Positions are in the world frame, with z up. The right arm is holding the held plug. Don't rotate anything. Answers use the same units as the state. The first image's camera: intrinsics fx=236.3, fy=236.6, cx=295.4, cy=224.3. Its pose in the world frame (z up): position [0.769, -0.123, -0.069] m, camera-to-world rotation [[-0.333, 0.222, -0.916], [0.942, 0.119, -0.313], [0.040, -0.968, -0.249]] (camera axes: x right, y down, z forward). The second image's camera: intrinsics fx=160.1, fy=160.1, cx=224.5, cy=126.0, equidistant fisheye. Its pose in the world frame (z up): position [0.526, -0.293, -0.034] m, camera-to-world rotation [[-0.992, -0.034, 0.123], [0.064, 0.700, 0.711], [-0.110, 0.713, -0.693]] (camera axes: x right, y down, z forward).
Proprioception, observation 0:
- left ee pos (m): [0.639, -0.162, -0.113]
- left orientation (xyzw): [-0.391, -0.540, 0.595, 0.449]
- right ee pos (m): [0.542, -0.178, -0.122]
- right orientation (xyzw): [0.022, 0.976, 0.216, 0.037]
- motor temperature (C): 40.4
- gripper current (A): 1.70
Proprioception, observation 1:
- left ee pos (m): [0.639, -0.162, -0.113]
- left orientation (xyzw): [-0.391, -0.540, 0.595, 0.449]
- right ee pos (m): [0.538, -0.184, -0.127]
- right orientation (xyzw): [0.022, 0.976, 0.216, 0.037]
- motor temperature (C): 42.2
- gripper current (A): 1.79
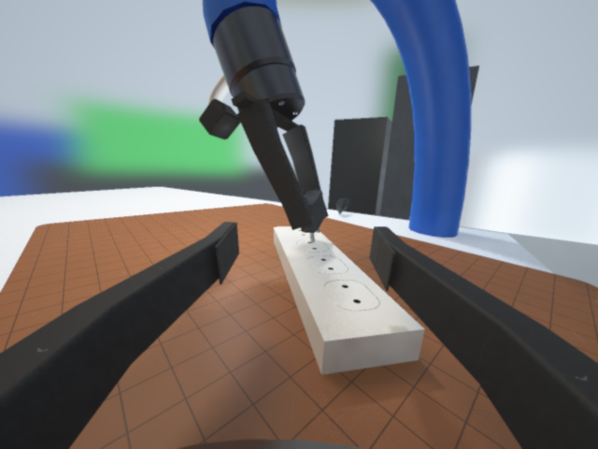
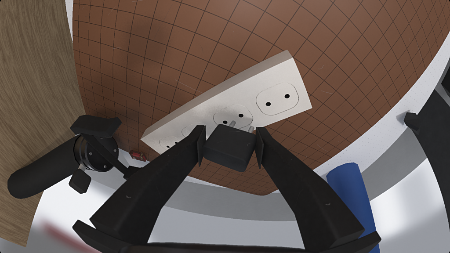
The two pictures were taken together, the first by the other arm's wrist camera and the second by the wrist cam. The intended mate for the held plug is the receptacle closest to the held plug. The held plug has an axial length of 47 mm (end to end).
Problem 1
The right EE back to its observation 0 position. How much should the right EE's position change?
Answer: [0.004, 0.006, 0.005]
